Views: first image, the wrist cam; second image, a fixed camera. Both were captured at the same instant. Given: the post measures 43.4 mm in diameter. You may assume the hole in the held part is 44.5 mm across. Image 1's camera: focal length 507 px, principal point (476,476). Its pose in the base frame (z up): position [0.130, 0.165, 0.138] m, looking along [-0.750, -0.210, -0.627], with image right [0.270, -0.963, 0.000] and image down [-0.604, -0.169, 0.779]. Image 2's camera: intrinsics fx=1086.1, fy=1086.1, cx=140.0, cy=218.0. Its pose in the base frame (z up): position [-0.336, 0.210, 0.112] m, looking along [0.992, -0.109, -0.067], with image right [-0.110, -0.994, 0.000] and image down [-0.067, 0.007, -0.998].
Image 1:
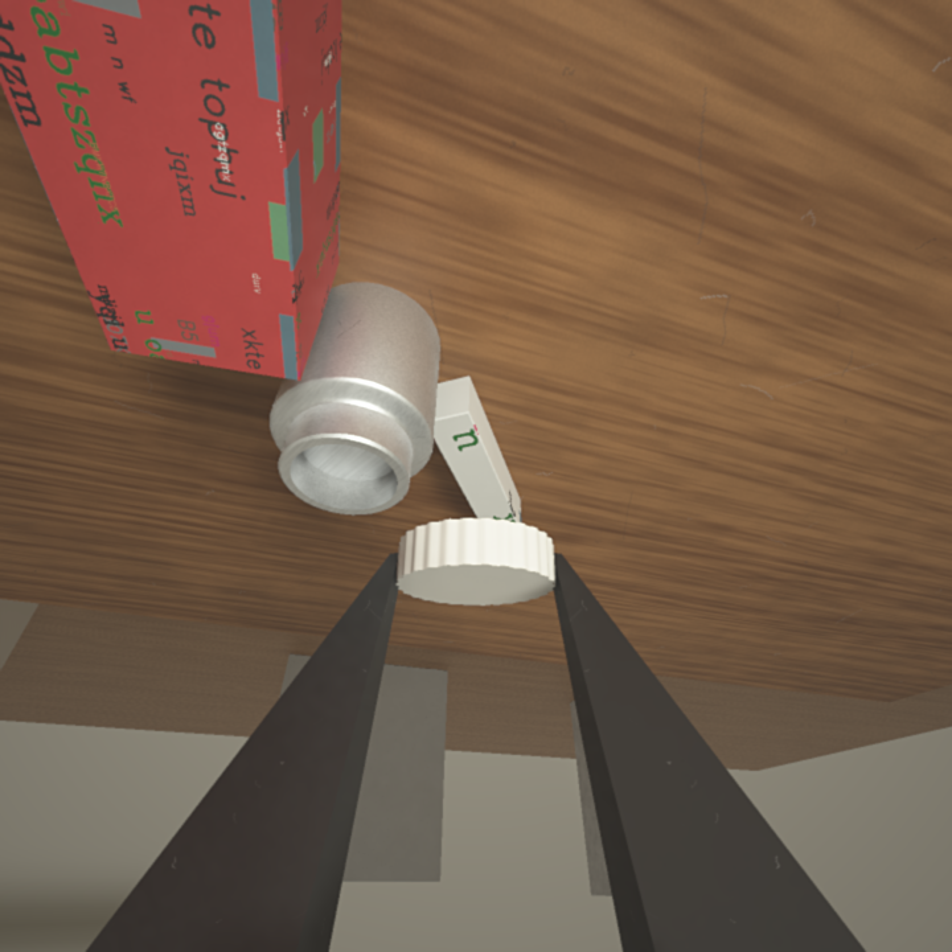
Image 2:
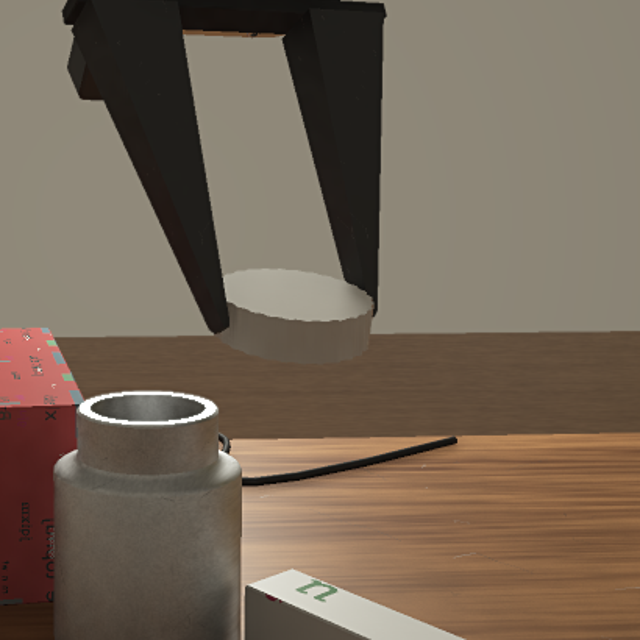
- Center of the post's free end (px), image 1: (344,479)
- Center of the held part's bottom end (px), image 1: (476,546)
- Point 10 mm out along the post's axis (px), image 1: (339,503)
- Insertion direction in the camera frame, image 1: [0.00, -0.78, 0.63]
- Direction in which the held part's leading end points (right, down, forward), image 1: [0.01, -0.89, 0.45]
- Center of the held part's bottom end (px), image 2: (288,333)
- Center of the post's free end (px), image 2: (147,407)
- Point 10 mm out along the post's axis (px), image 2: (147,374)
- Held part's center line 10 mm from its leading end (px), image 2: (292,303)
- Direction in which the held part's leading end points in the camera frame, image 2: [-0.07, 0.96, 0.26]
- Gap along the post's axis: 21.2 mm
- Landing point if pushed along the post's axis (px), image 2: (288,400)
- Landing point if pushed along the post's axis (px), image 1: (476,494)
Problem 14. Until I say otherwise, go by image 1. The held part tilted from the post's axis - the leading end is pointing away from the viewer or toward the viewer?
Toward
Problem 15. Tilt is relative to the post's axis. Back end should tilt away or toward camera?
toward
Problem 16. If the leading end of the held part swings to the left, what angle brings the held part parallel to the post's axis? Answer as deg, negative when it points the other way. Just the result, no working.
-1
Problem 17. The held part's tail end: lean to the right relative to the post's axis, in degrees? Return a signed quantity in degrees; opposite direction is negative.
1
